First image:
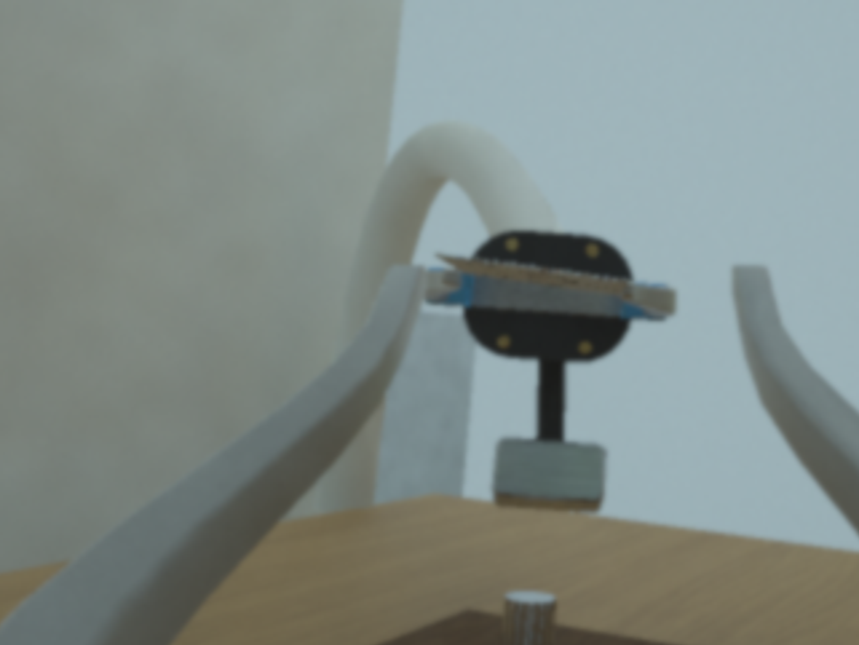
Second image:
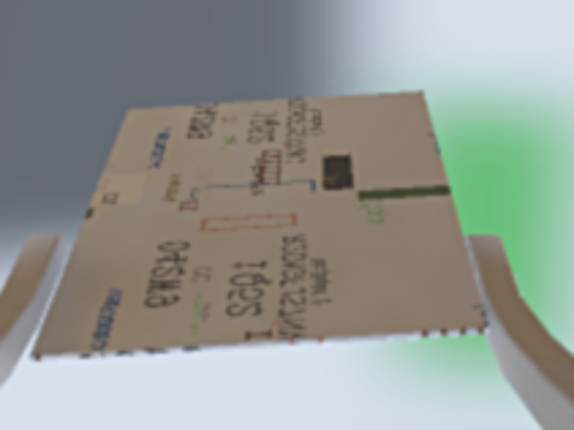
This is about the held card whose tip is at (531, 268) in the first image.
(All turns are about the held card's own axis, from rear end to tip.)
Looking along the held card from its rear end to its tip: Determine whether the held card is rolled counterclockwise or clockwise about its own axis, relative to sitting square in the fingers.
counterclockwise
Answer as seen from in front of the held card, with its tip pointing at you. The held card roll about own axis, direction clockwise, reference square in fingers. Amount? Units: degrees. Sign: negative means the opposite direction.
+4
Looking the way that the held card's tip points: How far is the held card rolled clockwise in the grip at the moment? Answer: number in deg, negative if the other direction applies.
-4
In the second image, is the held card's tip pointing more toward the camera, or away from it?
away
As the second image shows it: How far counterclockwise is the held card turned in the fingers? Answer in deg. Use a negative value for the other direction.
+4
